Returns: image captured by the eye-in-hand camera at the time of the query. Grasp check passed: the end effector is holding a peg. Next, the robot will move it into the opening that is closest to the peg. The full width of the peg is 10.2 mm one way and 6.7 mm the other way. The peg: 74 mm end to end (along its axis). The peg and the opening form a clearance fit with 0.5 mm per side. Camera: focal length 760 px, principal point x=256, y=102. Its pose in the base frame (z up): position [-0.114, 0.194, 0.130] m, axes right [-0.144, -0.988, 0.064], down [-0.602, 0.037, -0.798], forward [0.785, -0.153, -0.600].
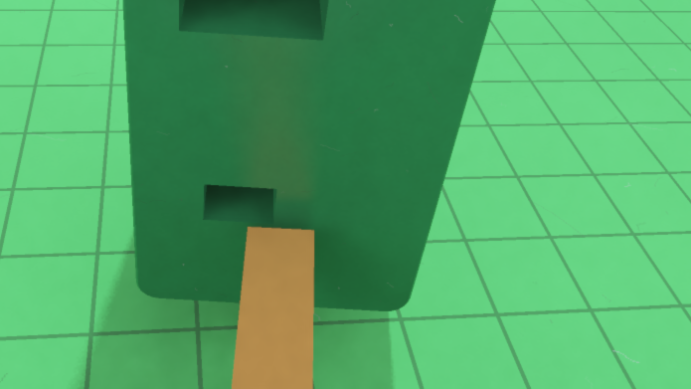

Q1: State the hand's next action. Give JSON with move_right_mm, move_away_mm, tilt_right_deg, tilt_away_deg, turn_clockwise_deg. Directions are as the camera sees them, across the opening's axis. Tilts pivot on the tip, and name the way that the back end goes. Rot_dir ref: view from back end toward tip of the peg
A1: {"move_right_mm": -6.6, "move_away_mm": -5.0, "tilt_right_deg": 3, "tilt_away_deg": -2, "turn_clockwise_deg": 4}

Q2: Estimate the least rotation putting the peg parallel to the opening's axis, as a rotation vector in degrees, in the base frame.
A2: [0, 2, 2]

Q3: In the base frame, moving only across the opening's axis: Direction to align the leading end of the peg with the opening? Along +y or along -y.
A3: +y

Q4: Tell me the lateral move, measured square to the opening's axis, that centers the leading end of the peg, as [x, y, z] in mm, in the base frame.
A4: [1.1, 6.7, 4.6]
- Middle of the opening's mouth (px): x=239, y=204
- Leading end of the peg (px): x=280, y=243
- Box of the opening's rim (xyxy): [203, 184, 277, 223]
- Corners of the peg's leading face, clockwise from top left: x=247, y=226, x=314, y=230, x=312, y=258, x=248, y=255
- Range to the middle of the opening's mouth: 12.0 cm
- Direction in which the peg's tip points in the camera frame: [0.07, -0.62, 0.78]
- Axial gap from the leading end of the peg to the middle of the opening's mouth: 3.2 mm
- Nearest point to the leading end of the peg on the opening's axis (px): x=238, y=219
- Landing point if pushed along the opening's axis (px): x=280, y=228
